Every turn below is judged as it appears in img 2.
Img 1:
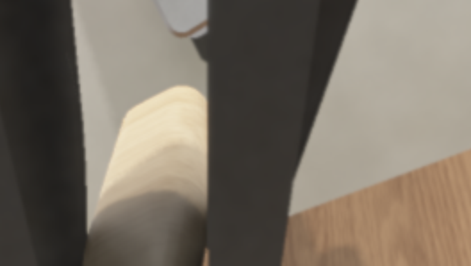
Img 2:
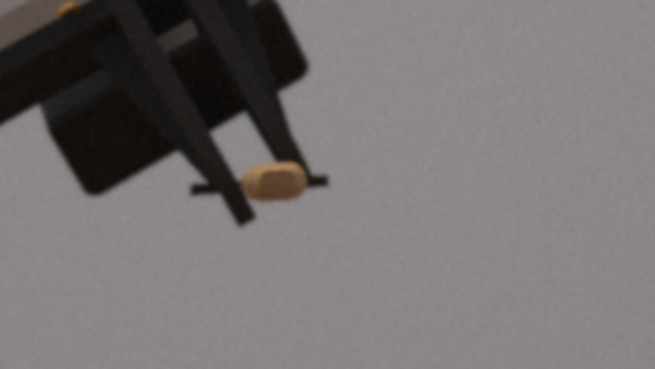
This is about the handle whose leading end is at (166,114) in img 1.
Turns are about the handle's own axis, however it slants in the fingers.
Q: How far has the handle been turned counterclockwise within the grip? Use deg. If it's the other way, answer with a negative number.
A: -26

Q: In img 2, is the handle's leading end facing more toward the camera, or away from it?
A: Toward

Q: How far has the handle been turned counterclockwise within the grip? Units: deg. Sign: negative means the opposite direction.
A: -26
